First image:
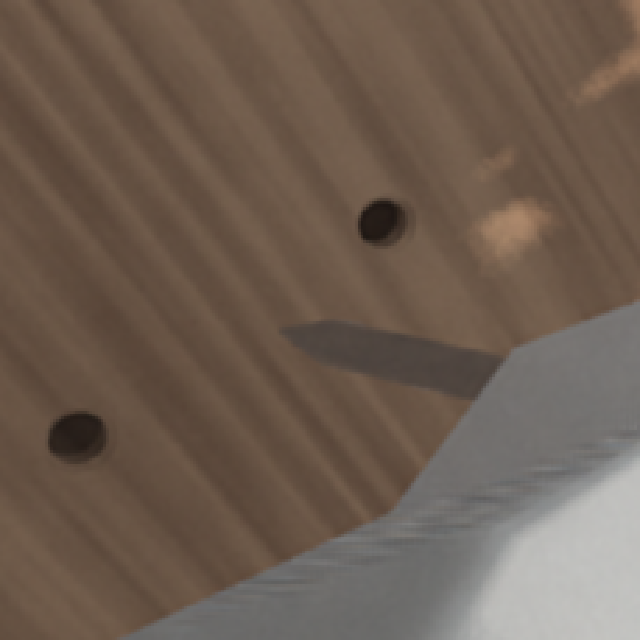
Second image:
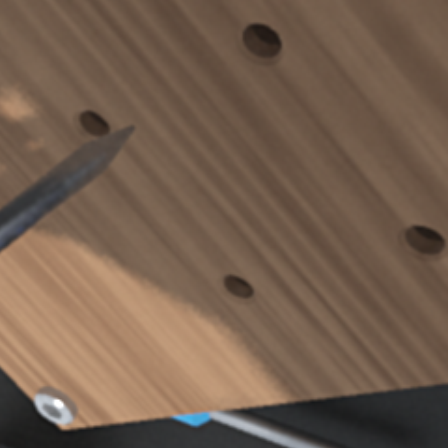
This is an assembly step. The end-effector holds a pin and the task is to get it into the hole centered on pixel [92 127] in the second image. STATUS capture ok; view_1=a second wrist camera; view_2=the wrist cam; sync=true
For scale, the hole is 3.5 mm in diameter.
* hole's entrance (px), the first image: (385, 225)
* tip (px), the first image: (281, 331)
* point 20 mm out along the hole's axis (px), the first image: (507, 296)
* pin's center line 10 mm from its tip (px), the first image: (389, 356)
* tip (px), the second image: (133, 127)
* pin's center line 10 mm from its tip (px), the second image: (50, 191)
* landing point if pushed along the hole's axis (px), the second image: (157, 95)
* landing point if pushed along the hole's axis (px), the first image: (258, 313)

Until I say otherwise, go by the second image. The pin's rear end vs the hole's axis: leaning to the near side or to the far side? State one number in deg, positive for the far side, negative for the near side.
16.0

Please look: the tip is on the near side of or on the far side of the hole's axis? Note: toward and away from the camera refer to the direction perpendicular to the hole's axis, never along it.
near side

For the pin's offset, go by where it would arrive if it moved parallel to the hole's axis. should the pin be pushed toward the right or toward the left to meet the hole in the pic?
toward the left

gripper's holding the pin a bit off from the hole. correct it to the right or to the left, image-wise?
to the left

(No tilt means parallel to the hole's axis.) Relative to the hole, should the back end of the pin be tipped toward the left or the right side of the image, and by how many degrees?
Toward the right side, 13.9 degrees

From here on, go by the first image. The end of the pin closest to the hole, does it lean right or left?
It leans left.
